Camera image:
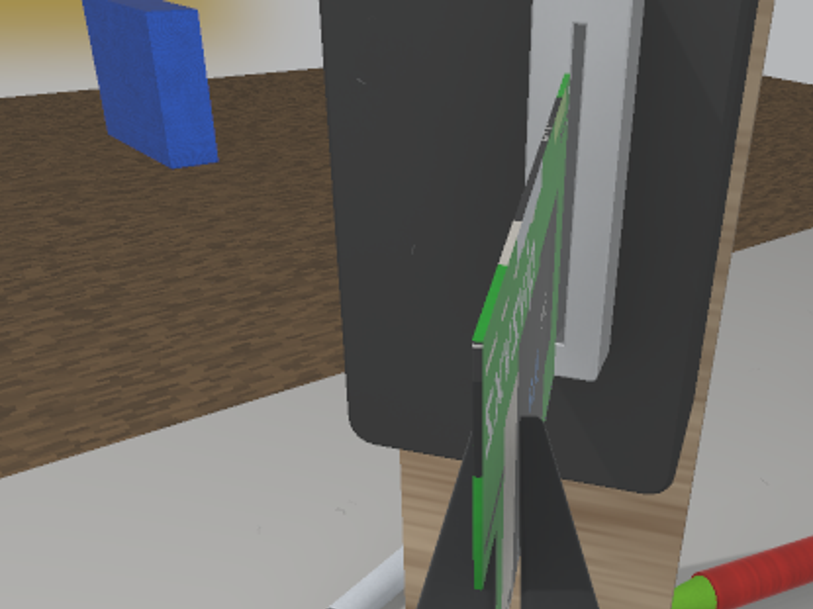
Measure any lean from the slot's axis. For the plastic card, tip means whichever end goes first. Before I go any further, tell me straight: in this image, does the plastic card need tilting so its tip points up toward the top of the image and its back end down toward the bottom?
No
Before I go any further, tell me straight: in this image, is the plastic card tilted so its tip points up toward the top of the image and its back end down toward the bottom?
Yes
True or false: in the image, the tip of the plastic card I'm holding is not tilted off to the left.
False
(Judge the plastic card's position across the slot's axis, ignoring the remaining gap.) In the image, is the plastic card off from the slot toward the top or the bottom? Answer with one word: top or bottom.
bottom
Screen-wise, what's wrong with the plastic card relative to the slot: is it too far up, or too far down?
It's too far down on the screen.
